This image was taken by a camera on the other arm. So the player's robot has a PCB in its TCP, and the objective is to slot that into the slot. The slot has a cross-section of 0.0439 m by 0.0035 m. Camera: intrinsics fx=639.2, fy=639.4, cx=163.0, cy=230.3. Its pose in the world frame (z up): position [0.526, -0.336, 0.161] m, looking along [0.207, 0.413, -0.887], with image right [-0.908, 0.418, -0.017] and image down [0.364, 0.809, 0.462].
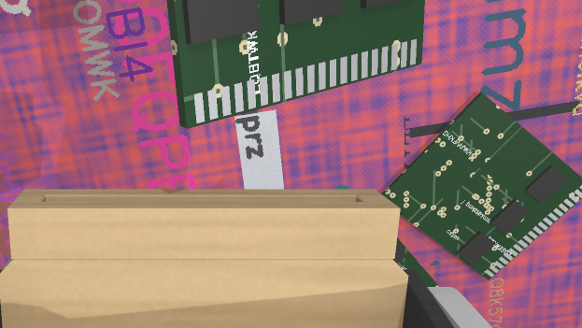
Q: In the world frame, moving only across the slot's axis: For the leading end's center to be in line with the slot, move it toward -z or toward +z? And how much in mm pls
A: 3.4 mm +z
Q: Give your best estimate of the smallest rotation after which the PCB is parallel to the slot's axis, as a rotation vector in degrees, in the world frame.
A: [7, -2, -6]
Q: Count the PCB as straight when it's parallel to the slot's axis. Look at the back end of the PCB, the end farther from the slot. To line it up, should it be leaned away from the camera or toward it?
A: Away
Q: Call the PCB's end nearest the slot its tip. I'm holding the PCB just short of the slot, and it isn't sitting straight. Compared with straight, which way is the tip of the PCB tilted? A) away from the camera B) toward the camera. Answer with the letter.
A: A
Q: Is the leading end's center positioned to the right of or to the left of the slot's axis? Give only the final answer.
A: right
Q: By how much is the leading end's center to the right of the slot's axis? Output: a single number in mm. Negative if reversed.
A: 14.5
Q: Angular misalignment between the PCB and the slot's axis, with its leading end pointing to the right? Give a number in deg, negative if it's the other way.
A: 5
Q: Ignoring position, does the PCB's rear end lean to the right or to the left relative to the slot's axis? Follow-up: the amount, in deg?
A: 5° left
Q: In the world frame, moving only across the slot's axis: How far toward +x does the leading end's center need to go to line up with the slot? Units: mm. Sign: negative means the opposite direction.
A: 13.4
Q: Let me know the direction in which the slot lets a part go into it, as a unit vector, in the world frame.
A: [0.41, 0.89, 0.18]
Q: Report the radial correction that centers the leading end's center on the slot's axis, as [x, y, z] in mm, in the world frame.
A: [13.4, -6.8, 3.4]
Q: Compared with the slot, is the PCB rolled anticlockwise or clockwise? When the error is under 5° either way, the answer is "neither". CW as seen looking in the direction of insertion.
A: anticlockwise
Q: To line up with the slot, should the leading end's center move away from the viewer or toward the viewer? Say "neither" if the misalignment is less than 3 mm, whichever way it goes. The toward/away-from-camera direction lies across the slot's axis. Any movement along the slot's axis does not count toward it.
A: toward
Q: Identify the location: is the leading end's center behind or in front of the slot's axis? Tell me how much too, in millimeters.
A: 5.3 mm behind
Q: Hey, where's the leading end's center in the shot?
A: (312, 93)
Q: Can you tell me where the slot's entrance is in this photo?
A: (201, 198)
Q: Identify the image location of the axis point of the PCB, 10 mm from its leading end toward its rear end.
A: (311, 16)
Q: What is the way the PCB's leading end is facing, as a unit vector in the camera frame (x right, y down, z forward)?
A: [0.11, 0.91, 0.41]
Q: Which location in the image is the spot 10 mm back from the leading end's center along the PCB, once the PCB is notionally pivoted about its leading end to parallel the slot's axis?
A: (317, 15)
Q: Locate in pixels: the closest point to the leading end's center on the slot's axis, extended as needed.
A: (203, 95)
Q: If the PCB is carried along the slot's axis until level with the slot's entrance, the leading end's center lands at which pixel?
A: (305, 192)
